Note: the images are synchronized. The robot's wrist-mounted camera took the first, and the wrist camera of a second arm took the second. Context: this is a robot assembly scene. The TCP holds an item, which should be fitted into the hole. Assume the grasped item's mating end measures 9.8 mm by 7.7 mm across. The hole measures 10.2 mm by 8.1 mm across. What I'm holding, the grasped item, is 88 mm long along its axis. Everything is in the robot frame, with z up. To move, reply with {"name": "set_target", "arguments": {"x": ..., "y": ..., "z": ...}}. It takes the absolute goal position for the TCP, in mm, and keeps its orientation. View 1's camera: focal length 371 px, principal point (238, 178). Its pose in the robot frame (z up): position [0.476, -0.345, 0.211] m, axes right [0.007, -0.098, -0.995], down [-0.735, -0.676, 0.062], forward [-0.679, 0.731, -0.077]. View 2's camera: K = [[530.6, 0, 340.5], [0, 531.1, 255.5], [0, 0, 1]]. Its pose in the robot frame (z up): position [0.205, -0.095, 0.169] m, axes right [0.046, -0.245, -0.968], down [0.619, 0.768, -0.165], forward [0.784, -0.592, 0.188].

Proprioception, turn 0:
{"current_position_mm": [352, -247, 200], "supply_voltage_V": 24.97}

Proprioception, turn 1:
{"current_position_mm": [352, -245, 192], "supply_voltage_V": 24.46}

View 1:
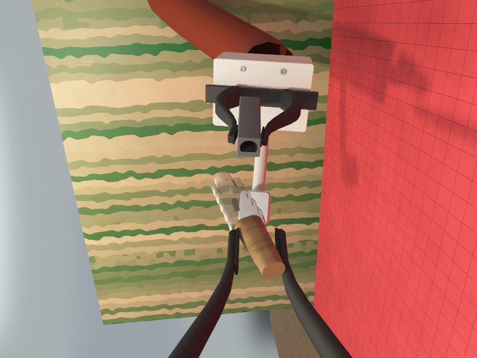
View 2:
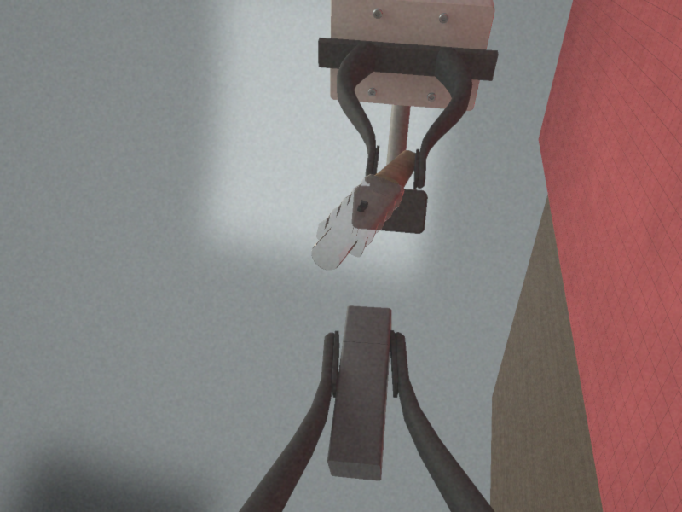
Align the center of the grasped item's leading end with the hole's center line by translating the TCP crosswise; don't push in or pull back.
{"name": "set_target", "arguments": {"x": 366, "y": -247, "z": 178}}
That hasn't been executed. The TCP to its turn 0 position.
{"name": "set_target", "arguments": {"x": 352, "y": -247, "z": 200}}
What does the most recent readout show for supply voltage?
24.46 V
